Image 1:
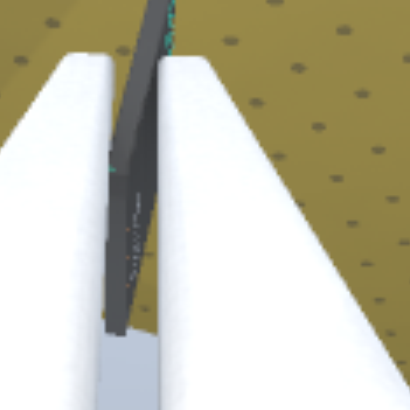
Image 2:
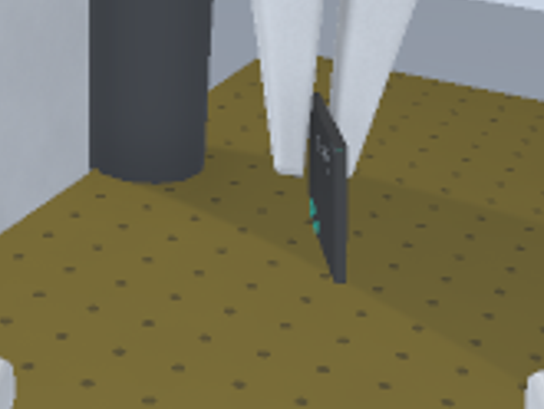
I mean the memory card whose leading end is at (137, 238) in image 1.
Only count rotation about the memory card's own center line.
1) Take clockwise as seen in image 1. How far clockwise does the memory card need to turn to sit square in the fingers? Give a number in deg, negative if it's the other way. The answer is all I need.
-10
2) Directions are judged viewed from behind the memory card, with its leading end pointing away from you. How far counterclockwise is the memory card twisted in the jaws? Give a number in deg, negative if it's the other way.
-10
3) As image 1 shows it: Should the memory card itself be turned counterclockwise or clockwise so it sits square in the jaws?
Counterclockwise
